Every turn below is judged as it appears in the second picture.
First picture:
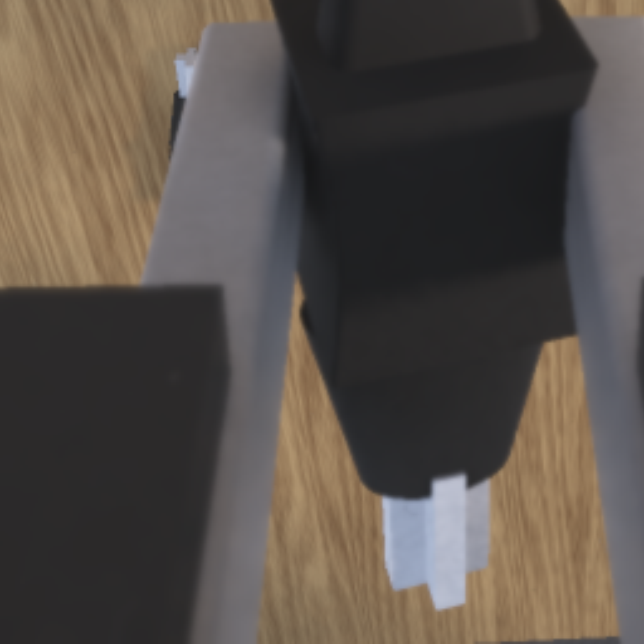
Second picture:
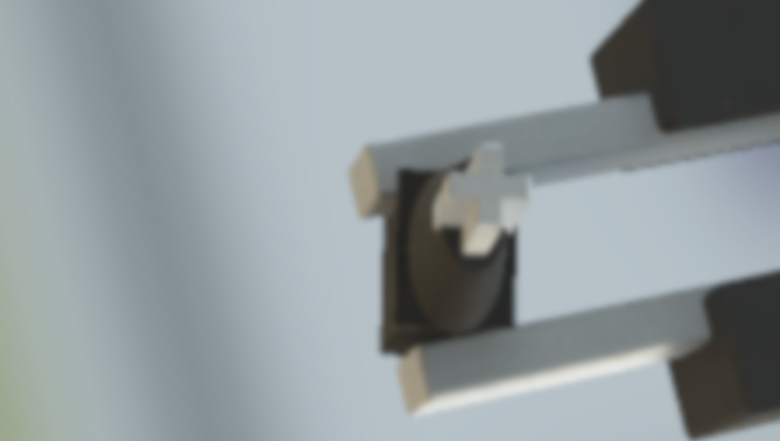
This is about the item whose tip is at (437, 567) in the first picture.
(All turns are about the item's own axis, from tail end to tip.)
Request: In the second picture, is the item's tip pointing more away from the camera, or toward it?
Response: Toward
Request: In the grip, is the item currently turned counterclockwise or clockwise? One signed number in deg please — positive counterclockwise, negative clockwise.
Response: -15
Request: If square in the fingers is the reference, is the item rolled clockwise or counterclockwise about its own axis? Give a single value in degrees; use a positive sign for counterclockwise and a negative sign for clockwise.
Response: -15
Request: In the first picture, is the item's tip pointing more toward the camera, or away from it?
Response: Away
